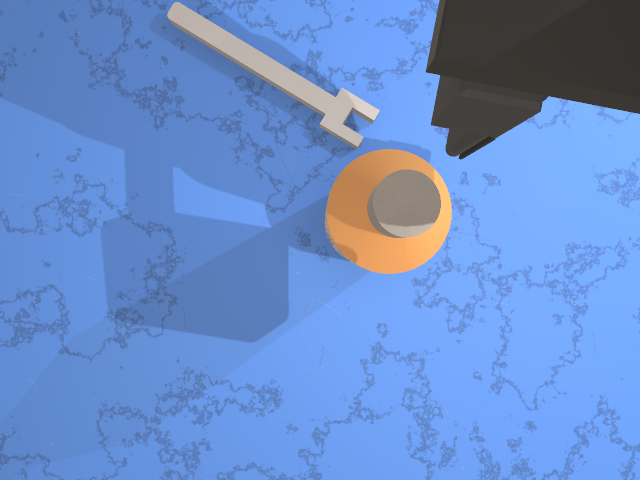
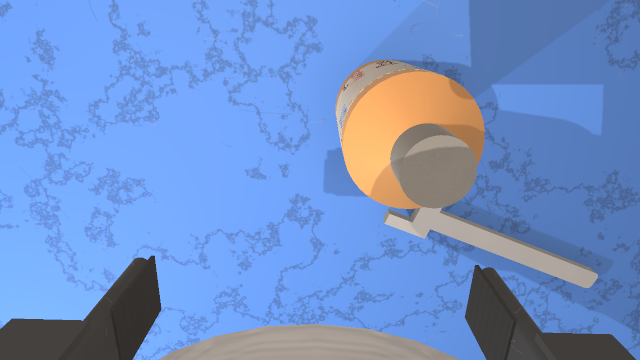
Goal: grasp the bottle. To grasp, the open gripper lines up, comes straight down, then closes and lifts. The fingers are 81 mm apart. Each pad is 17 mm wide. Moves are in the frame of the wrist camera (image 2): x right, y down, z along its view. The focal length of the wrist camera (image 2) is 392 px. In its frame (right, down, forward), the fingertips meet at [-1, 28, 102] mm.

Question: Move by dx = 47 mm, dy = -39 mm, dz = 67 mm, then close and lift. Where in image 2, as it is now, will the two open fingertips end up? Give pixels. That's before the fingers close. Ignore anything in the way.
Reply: [331, 150] and [518, 156]

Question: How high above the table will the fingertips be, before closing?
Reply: 104 mm

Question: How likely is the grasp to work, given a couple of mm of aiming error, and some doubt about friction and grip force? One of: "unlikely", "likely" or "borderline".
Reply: likely
